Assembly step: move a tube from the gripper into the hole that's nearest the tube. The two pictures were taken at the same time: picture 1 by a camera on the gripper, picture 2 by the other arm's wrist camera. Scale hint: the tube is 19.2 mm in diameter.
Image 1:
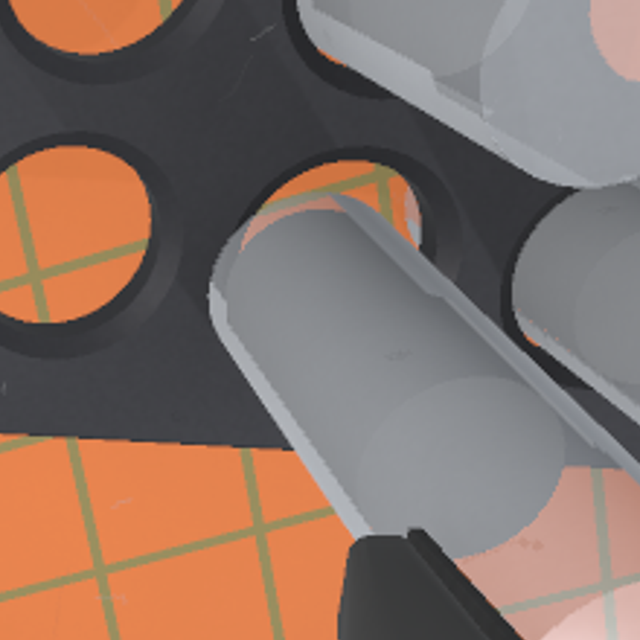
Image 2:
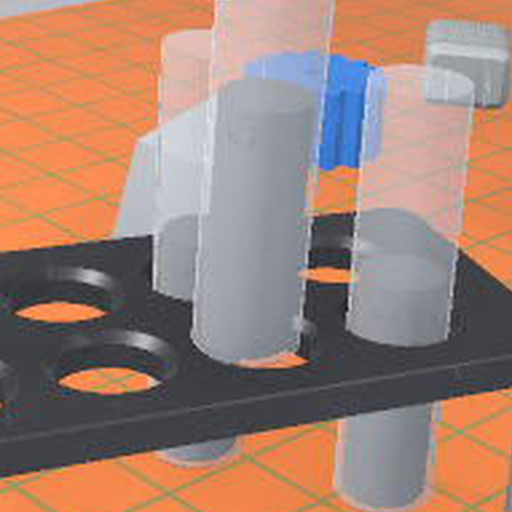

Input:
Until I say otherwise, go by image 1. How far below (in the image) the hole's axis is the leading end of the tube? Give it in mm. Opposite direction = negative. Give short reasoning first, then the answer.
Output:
Leading end at (302, 282), hole at (341, 263)
Gap along the axis ≈ 0.6 mm
Pushed straight in, it lands at (300, 280)
Its miss has a component of 18.0 px toward the bottom of the picture
Scale that way ≈ 9.79 px/mm
Offset = 18.0 / 9.79 = 1.8 mm
Answer: 1.8
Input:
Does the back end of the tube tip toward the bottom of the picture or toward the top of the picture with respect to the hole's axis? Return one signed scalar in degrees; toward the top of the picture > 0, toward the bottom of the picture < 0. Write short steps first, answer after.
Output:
Leading end at (302, 282)
50 mm back along its center line: (470, 483)
If it were straight, that would be at (476, 454)
The difference has a component of 29.2 px toward the bottom of the picture
At about 12.04 px/mm, that's 29.2 / 12.04 = 2.4 mm
Its back end leans asin(2.4 / 50) = 3° that way, so its leading end points toward the top of the picture
Answer: -3
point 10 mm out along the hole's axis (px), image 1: (372, 290)
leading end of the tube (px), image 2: (245, 342)
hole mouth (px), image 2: (260, 337)
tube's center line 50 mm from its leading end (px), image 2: (267, 81)
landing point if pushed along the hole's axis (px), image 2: (245, 345)
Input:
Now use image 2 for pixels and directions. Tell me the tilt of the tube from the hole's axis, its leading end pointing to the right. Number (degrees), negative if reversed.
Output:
-1
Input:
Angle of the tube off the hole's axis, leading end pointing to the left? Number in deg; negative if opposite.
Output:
1
